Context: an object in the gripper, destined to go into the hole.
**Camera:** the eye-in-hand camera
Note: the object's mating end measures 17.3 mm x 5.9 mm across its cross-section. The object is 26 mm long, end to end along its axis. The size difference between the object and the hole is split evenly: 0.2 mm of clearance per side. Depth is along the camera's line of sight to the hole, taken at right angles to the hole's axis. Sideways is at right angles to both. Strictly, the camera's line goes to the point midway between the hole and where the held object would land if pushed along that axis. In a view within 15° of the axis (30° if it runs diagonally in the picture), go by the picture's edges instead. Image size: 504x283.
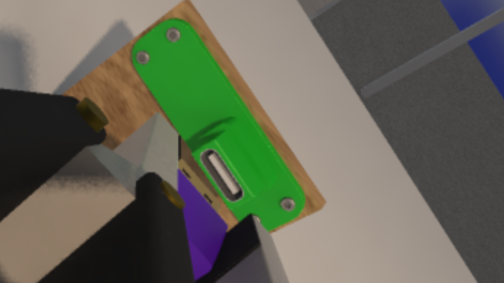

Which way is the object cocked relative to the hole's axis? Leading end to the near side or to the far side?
far side

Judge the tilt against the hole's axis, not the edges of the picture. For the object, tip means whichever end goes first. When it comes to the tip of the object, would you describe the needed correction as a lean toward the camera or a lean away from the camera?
Toward

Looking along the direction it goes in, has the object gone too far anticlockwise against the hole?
Yes

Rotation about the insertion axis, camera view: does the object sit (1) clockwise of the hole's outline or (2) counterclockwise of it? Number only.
2

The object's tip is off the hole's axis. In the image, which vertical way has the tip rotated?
Up

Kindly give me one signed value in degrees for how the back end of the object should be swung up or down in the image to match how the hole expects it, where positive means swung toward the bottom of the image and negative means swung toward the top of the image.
-8°

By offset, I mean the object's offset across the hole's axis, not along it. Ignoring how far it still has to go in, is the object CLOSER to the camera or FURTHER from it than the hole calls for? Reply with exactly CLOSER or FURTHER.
CLOSER

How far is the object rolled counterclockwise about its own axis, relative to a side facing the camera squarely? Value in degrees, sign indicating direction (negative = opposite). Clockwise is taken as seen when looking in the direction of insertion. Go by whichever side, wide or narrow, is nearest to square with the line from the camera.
-23
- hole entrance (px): [221, 175]
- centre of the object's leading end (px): [191, 186]
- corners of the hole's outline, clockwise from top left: [198, 155], [213, 146], [245, 195], [230, 203]
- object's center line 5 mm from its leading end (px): [186, 195]
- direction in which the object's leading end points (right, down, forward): [0.24, -0.32, 0.92]

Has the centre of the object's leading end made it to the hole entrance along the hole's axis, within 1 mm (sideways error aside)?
no
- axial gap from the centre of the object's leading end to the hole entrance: 45.2 mm
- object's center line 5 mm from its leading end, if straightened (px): [182, 195]
